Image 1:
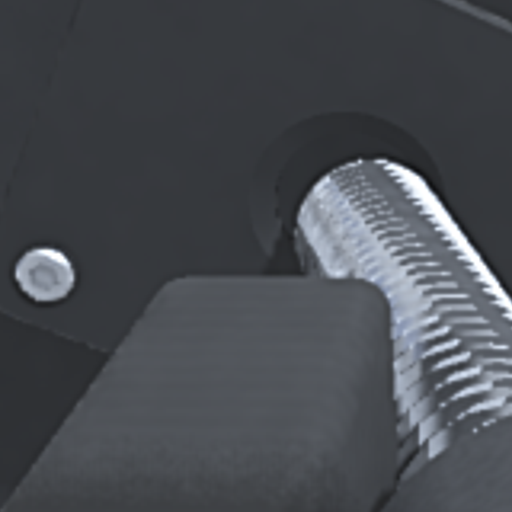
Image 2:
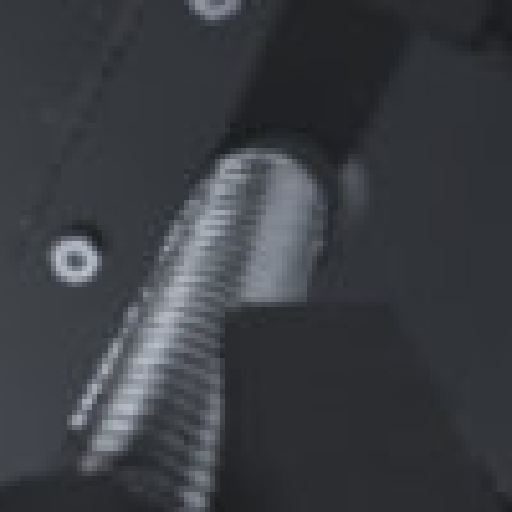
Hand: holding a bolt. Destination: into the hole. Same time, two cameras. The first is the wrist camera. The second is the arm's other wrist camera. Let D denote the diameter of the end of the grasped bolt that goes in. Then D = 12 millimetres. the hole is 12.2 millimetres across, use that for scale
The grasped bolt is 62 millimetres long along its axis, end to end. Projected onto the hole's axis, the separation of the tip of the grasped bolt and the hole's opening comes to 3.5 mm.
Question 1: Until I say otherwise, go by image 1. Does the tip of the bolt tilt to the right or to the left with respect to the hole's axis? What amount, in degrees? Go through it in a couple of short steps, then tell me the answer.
Tip at (368, 227)
30 mm back along its center line: (444, 377)
If it were straight, that would be at (321, 415)
The difference has a component of 108.1 px to the right
At about 16.95 px/mm, that's 108.1 / 16.95 = 6.4 mm
Its tail end leans asin(6.4 / 30) = 12° that way, so its tip points to the left
Answer: left, 12°
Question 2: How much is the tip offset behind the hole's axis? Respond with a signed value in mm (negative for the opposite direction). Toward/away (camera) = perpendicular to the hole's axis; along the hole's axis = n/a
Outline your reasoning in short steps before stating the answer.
Image 1: tip at (368, 227), hole at (347, 205)
Image 2: tip at (261, 206), hole at (279, 199)
Let g be the gap along the axis, d the offset away from image 1's camera, and s the offset to the right in image 1
s ≈ 2.1 mm
In image 1 it looks 1.3 mm out along the axis: 0.37 g + 0.93 d - 0.02 s = 1.3
In image 2 it looks 0.3 mm out along the axis: 0.39 g - 0.79 d - 0.47 s = 0.3
Solving: g = 3.4 mm, d = 0.1 mm
Answer: 0.1
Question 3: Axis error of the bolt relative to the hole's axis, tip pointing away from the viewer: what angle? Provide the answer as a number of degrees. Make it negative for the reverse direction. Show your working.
Tip at (368, 227)
30 mm back along its center line: (444, 377)
If it were straight, that would be at (321, 415)
The difference has a component of 57.7 px toward the viewer
At about 15.18 px/mm, that's 57.7 / 15.18 = 3.8 mm
Its tail end leans asin(3.8 / 30) = 7° that way, so its tip points away from the viewer
Answer: 7
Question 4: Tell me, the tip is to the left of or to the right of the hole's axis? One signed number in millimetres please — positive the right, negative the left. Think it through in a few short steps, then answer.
Tip at (368, 227), hole at (347, 205)
Gap along the axis ≈ 3.5 mm
Pushed straight in, it lands at (372, 212)
Its miss has a component of 25.4 px to the right
Scale that way ≈ 12.16 px/mm
Offset = 25.4 / 12.16 = 2.1 mm
Answer: 2.1
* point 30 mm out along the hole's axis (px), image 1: (295, 377)
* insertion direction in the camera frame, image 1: [-0.06, -0.30, 0.95]
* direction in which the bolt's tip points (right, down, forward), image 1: [-0.30, -0.23, 0.92]
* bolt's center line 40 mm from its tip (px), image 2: (154, 468)
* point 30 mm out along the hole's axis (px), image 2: (313, 358)
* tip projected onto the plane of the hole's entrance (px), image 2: (258, 192)
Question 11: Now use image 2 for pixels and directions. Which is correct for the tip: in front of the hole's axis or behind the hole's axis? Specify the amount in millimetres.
in front, 1.1 mm
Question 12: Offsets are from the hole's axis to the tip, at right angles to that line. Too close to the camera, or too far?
Too close.
